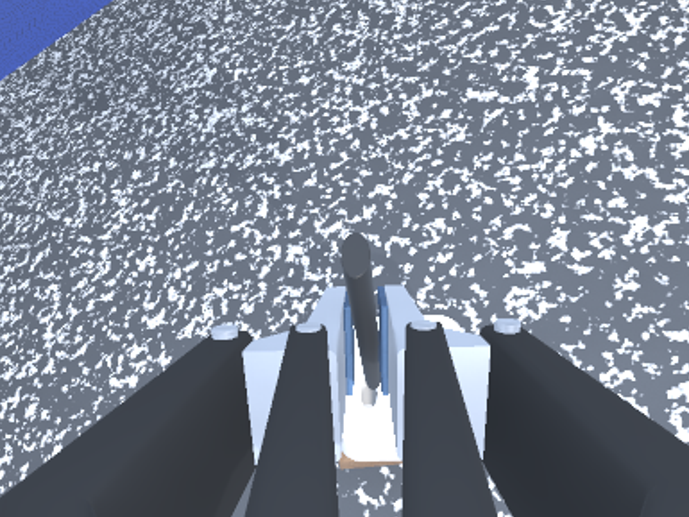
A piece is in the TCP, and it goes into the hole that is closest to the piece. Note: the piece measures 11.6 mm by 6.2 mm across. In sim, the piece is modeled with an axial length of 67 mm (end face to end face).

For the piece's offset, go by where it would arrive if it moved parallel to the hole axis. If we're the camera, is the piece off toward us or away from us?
toward us
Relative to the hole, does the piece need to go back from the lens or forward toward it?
Back from the lens, 1.5 mm.
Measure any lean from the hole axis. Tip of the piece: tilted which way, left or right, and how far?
3° to the right
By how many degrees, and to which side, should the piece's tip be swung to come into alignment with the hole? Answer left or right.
3 degrees, left
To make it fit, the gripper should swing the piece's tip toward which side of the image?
Left
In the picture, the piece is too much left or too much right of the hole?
Too much right
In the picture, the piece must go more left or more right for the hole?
More left
